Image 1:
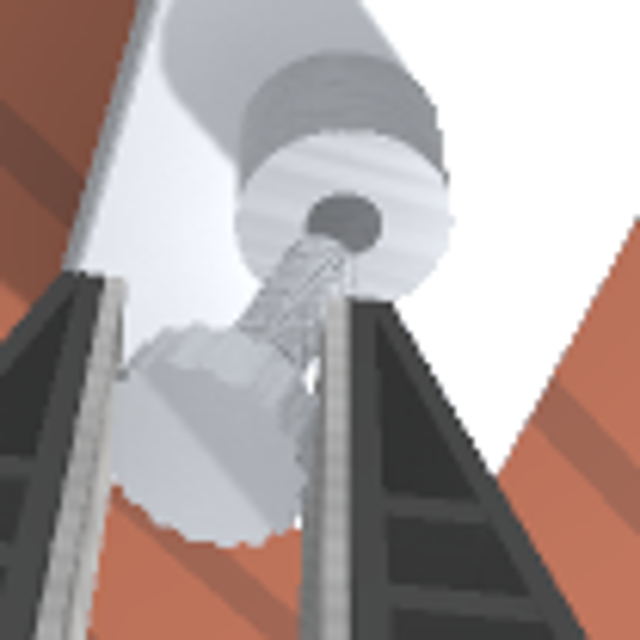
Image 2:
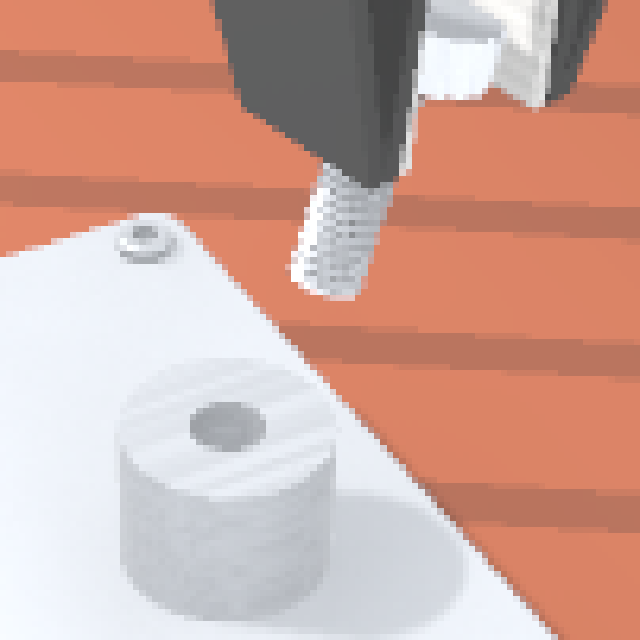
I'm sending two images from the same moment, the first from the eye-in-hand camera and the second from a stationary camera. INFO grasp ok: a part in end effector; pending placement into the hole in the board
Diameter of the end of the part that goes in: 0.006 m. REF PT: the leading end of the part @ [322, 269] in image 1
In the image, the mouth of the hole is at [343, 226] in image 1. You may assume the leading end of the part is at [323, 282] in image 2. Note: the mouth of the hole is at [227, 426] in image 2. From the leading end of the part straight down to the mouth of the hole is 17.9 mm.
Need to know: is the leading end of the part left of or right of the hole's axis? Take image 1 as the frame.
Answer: left
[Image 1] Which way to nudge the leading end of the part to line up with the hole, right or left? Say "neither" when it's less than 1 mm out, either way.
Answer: right
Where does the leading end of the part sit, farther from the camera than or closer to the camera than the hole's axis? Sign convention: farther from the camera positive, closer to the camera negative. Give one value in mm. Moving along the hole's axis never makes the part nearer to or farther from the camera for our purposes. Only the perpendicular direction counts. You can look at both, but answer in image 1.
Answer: -8
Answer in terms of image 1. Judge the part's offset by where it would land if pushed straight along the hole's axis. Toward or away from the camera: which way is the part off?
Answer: Toward the camera
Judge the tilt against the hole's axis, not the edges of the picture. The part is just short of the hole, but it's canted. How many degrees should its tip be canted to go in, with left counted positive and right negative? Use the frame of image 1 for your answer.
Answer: +21°
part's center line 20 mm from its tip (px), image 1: [217, 429]
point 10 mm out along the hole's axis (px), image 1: [347, 294]
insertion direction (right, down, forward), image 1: [0.09, -0.60, 0.80]
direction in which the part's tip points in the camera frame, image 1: [0.43, -0.54, 0.72]
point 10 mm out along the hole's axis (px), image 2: [230, 331]
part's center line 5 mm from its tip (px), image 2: [342, 224]
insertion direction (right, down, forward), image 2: [-0.02, 0.67, 0.74]
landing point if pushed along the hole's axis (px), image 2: [314, 456]
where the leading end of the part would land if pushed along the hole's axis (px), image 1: [318, 145]
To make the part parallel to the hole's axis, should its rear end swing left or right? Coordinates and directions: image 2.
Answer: left
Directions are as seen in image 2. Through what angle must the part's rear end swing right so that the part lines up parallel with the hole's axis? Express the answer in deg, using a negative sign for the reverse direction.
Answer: -14
